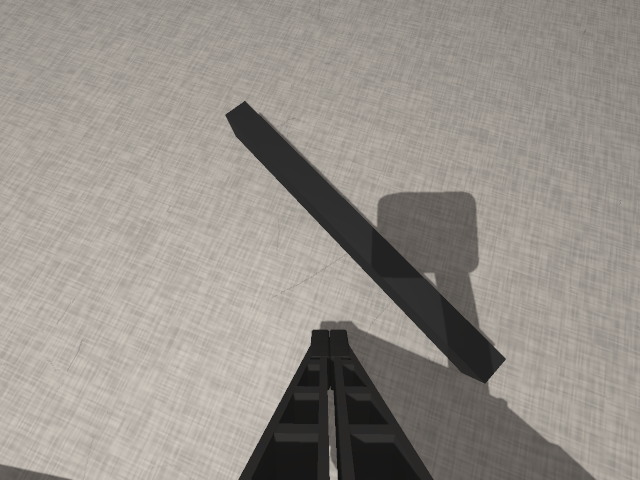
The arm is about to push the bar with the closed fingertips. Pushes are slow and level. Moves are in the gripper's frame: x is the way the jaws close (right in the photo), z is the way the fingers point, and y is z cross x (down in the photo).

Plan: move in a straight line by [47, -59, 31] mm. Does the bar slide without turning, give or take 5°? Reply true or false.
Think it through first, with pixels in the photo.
The push goes from [329, 344] to [405, 228].
In the photo, it goes mostly up.
The center of mass is at [344, 226].
The push's line passes right of the center of mass.
Pushing up, right of the center of mass, turns it counterclockwise.
Answer: false
